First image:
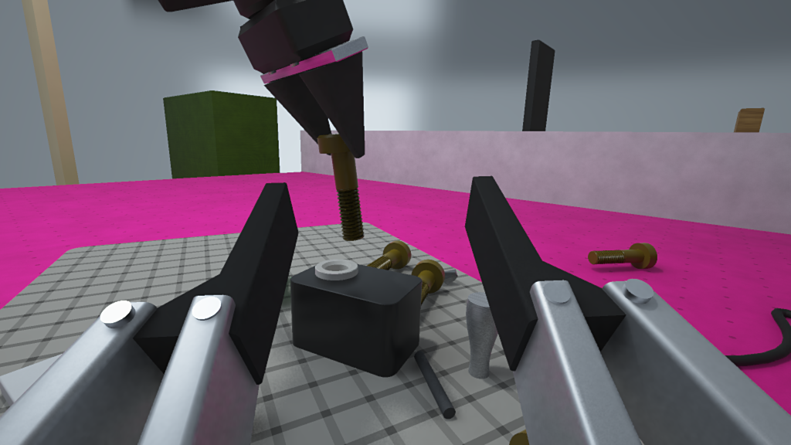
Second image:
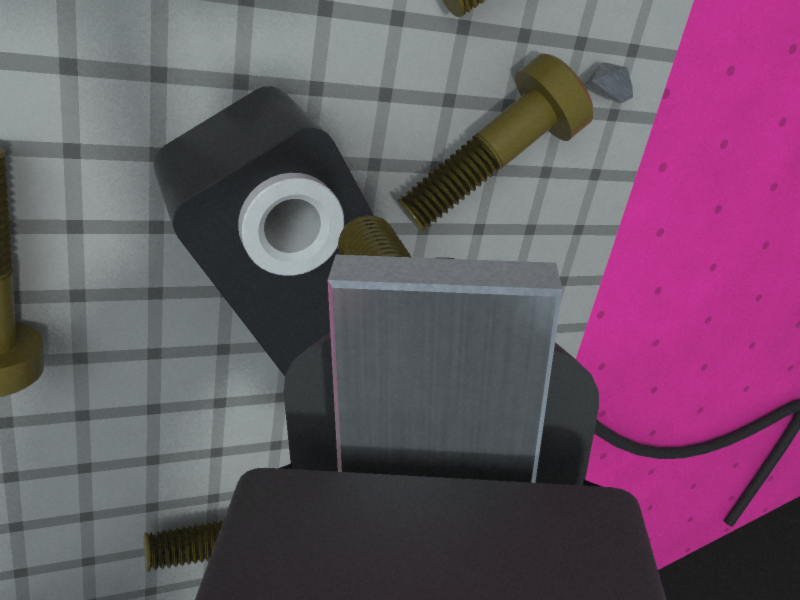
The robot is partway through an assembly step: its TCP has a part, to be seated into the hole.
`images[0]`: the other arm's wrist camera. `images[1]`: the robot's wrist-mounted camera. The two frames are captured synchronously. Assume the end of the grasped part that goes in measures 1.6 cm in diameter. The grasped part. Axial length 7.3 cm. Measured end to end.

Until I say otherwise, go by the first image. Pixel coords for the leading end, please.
x=353, y=237

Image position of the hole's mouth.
x=336, y=265

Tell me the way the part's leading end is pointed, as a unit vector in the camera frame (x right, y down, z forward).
[0.09, 0.96, 0.27]

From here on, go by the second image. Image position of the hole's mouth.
x=294, y=229

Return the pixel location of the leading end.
x=366, y=242

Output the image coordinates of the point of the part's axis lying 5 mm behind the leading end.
x=370, y=249

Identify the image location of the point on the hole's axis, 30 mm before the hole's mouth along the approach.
x=326, y=276

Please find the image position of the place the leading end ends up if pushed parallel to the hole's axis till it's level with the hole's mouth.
x=344, y=216

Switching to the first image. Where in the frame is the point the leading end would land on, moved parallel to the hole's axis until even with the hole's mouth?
x=353, y=261

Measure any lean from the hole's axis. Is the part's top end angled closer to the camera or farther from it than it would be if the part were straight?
It's angled closer to the camera.

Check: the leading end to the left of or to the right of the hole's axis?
right

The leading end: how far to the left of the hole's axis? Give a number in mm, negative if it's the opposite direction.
-12

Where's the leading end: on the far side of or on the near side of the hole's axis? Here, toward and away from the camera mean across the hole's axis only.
far side
